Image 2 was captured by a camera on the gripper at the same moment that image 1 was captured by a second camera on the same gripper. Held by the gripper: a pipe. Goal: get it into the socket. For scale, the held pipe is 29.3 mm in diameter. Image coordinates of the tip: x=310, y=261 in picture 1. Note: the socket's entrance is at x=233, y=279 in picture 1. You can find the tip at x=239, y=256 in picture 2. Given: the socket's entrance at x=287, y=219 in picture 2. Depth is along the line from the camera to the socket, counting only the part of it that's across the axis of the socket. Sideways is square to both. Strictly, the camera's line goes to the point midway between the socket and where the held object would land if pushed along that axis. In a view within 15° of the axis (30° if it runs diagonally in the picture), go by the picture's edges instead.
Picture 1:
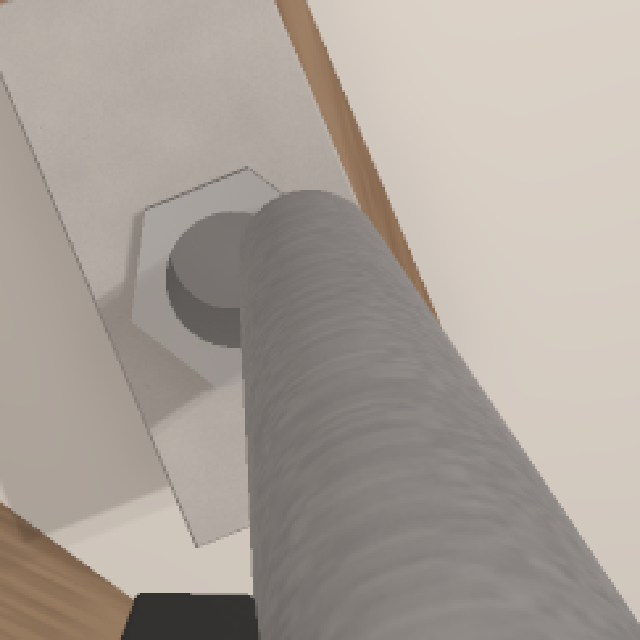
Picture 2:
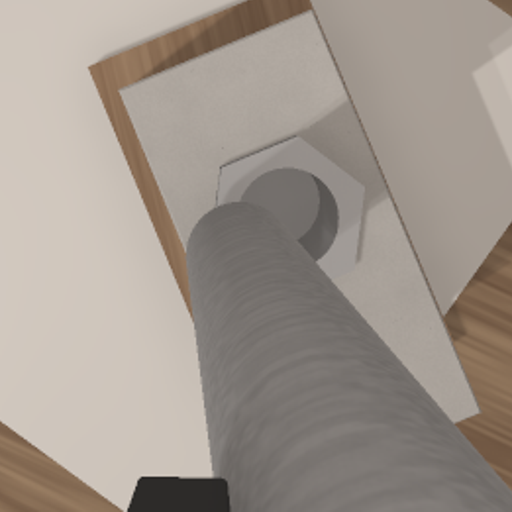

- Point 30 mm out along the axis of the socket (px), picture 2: x=310, y=250
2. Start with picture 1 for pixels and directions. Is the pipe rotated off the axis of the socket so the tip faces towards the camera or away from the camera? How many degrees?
1° towards
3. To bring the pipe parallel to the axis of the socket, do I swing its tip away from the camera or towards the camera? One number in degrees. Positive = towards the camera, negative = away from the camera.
-1
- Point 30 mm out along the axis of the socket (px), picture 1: x=239, y=333
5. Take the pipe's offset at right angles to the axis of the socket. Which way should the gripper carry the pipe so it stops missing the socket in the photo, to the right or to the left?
It should carry it to the left.
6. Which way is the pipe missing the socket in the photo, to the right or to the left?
It's missing it to the right.
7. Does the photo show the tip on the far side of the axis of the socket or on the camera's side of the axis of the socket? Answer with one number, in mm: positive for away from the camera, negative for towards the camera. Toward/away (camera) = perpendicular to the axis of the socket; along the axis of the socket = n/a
-3.3
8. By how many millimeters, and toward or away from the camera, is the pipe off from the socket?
3.3 mm toward the camera.
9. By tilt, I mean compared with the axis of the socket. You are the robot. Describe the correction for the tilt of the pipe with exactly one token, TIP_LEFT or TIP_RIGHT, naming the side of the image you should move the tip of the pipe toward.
TIP_LEFT
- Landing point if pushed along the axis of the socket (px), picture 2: x=235, y=244
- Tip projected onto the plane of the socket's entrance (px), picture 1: x=303, y=246
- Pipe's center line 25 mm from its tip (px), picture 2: x=253, y=287
